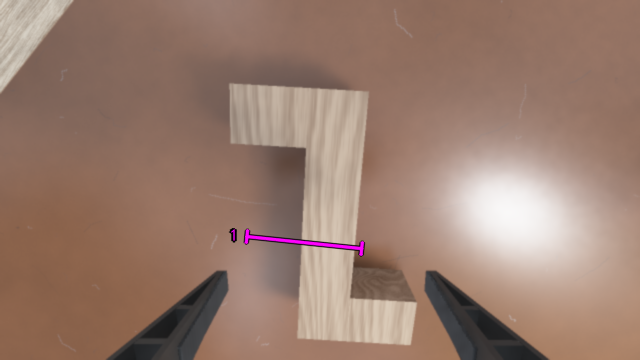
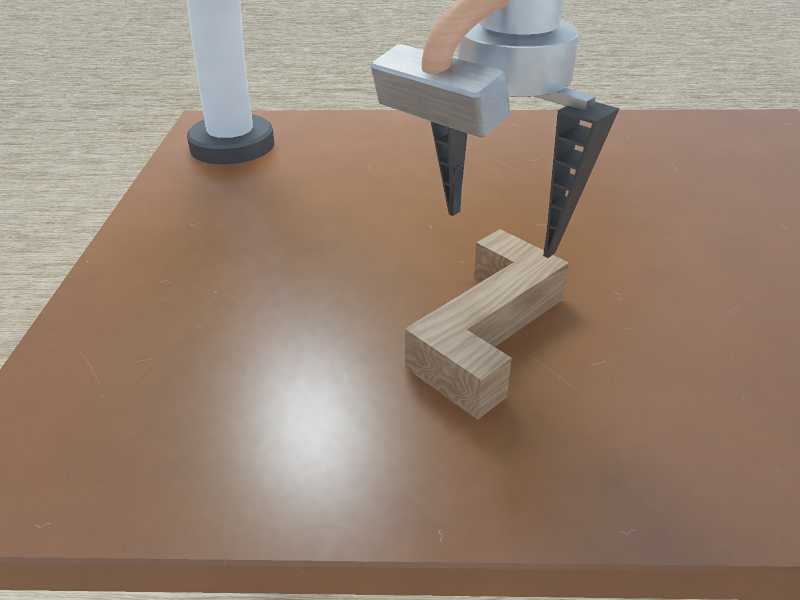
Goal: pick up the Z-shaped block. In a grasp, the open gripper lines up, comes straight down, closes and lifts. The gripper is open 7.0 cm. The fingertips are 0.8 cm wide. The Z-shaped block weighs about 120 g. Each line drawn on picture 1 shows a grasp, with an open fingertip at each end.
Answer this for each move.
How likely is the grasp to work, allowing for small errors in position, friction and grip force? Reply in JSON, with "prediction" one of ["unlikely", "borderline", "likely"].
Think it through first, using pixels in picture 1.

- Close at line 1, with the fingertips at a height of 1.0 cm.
Open fingertips: (246, 236) and (361, 248)
Way in: clear.
The fingers overlap it by 2.3 cm from their tips.
Width at the pads: 2.7 cm
Once gripped, the pads press on it head-on.
Weight: about 120 g
Center of mass: (328, 216), 2.1 cm horizontally from the middle of where it's gripped
The pads can hold that.
Answer: {"prediction": "likely"}
